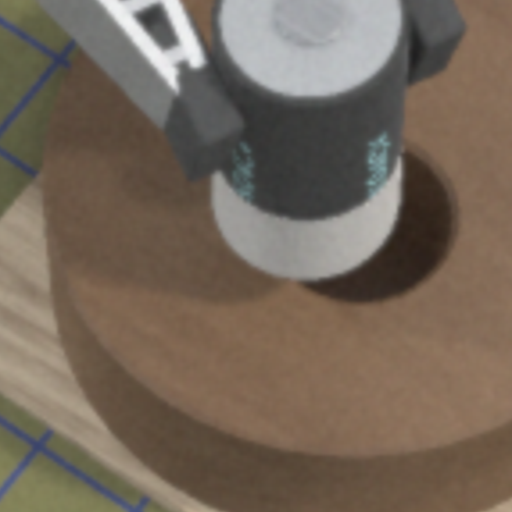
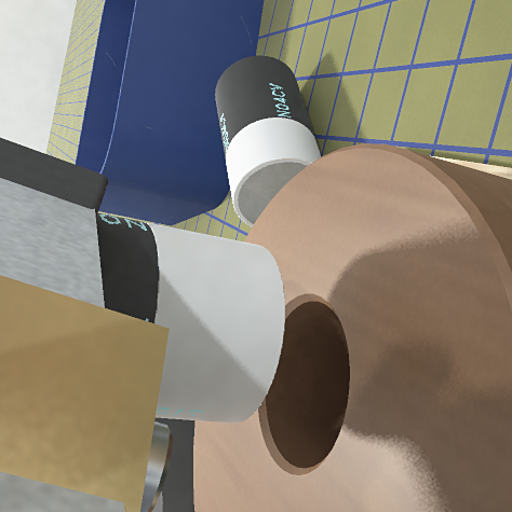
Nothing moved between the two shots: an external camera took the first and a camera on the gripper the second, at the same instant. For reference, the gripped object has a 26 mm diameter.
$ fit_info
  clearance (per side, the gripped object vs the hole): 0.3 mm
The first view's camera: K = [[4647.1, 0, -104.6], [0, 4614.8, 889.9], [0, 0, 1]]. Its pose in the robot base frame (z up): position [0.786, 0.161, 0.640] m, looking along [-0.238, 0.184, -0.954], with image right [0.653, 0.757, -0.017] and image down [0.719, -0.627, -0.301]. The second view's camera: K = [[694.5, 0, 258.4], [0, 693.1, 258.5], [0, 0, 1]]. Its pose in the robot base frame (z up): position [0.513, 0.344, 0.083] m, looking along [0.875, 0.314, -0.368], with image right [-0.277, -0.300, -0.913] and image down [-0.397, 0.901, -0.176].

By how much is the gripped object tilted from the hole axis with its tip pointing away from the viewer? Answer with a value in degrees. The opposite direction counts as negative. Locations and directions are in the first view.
1
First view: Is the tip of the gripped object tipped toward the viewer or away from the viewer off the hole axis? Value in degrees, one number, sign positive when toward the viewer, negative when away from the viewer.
-1
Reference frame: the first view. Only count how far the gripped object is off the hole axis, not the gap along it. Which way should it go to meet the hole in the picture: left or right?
Right
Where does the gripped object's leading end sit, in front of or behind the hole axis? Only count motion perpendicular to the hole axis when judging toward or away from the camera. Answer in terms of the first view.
in front
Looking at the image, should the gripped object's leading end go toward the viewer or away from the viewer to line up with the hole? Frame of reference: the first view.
away
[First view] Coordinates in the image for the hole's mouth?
(359, 216)
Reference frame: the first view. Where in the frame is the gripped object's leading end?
(305, 197)
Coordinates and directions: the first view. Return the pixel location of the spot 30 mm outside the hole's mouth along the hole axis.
(363, 112)
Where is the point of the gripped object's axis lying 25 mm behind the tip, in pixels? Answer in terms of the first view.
(308, 111)
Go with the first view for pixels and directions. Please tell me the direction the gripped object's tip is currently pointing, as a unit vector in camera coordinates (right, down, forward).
[0.07, 0.33, 0.94]
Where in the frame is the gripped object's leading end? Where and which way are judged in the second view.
(243, 332)
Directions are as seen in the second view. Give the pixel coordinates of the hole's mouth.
(298, 382)
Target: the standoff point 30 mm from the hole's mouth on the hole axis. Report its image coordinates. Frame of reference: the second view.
(116, 364)
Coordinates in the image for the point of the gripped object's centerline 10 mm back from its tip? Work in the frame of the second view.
(179, 323)
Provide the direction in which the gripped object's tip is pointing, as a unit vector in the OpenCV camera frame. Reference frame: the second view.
[0.89, 0.17, 0.43]
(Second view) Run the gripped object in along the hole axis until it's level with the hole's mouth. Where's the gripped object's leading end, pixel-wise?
(322, 342)
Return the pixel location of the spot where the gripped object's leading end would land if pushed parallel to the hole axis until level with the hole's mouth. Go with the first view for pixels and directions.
(304, 243)
